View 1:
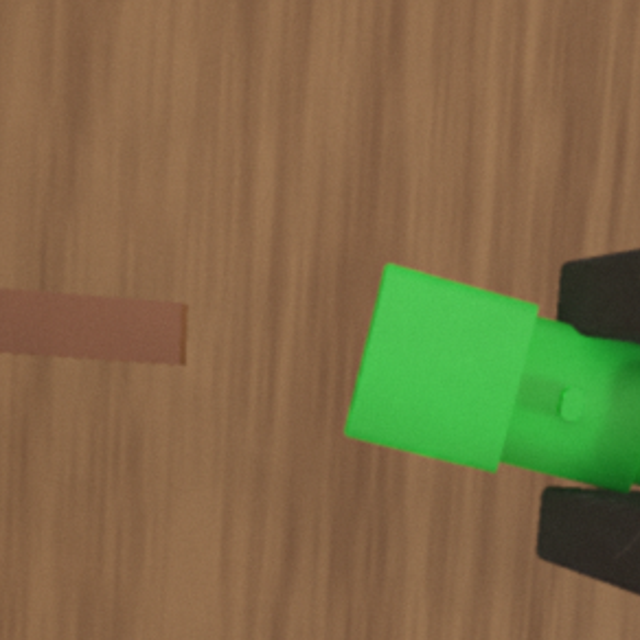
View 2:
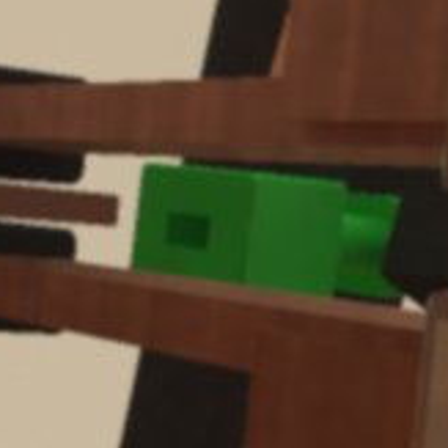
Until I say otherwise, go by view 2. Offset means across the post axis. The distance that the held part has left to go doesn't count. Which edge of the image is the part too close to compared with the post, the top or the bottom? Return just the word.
bottom

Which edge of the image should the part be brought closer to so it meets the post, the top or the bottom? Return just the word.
top

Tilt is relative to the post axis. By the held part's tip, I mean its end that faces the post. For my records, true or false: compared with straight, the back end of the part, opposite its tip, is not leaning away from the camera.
True

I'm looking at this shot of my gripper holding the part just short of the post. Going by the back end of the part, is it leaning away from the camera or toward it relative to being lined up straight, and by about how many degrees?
Toward the camera, 11°
